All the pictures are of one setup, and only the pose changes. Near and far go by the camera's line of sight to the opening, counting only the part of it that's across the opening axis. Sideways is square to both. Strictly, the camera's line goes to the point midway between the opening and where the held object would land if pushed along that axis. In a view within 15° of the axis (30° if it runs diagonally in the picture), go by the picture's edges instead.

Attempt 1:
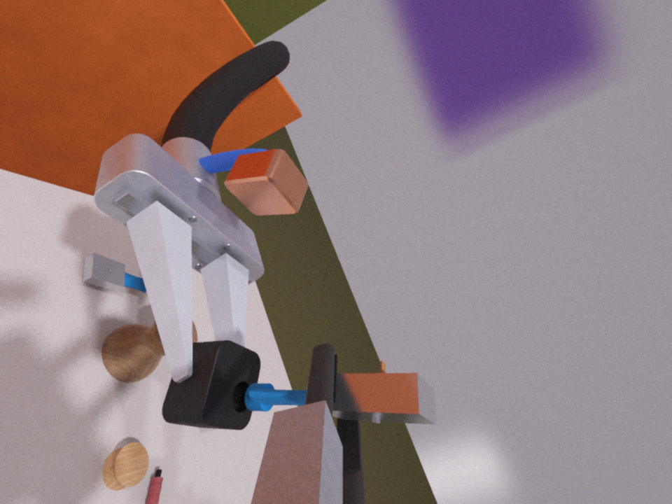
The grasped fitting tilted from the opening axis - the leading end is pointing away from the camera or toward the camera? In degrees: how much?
0°
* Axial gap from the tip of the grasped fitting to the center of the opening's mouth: 6.4 mm

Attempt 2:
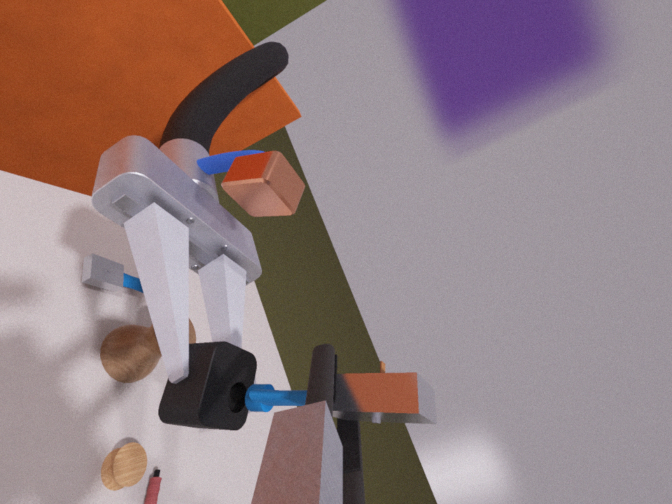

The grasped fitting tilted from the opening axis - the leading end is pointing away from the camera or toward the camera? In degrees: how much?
0°
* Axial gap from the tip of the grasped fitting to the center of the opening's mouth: 8.9 mm

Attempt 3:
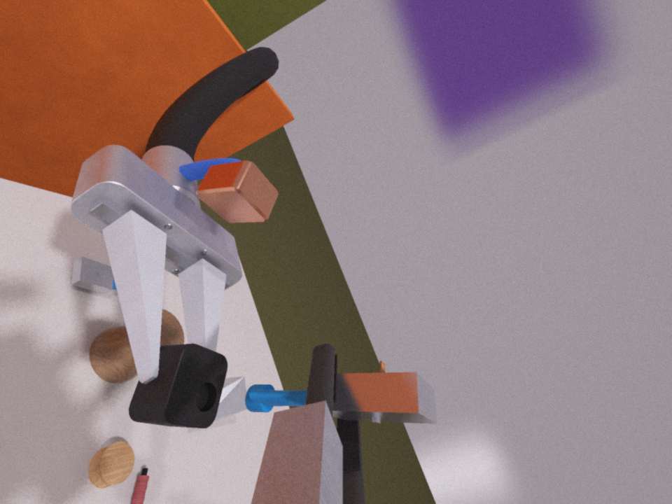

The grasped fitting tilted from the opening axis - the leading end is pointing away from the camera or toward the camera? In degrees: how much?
0°
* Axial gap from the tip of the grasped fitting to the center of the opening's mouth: 29.0 mm
